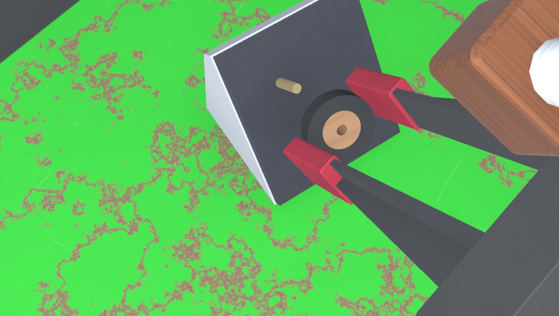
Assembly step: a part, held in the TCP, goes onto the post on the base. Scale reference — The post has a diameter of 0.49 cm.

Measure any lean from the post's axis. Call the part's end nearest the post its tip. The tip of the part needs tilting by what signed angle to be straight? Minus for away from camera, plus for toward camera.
+4.5°
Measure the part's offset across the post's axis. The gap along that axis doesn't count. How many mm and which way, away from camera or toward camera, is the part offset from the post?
24.4 mm away from the camera.
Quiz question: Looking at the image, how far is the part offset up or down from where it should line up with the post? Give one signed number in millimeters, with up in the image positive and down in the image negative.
-9.2 mm
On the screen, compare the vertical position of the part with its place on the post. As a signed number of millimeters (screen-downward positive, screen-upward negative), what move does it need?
-9.2 mm
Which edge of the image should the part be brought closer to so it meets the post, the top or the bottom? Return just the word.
top
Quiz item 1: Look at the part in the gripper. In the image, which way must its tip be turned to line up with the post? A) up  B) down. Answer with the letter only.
B
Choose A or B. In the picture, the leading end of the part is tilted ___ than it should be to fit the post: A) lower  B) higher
B
